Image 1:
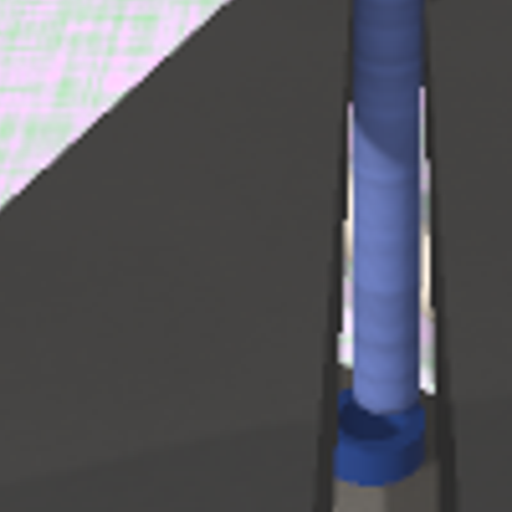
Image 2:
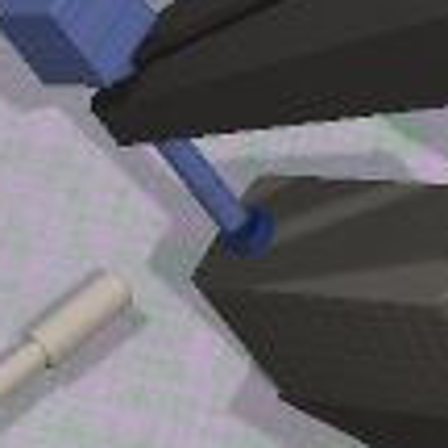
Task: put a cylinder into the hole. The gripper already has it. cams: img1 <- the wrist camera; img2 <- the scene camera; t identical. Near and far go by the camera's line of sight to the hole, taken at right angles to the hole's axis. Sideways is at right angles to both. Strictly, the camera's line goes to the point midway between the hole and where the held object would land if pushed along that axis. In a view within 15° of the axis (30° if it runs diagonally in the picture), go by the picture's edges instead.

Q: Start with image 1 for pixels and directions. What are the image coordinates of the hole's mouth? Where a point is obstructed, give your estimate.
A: [372, 418]
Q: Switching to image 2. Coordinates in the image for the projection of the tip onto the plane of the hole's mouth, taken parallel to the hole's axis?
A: [236, 224]
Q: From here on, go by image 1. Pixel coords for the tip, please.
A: [386, 402]
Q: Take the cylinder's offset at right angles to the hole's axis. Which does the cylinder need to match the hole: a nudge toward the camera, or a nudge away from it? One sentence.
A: It needs a nudge toward the camera.
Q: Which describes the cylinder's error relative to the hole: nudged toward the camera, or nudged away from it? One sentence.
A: It's nudged away from the camera.
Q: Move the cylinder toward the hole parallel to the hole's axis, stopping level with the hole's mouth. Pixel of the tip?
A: [386, 403]
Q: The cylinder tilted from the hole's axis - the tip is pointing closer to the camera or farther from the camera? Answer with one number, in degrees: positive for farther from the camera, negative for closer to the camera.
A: 0
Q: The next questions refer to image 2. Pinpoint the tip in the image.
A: [236, 223]
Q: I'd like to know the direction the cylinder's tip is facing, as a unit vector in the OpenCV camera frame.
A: [0.52, 0.66, 0.55]
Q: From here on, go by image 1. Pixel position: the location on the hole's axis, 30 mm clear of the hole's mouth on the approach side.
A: [373, 99]
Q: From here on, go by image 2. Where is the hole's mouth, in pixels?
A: [245, 225]
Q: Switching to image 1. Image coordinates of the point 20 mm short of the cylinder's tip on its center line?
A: [387, 194]
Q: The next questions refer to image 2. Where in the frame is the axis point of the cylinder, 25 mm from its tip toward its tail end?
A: [165, 133]
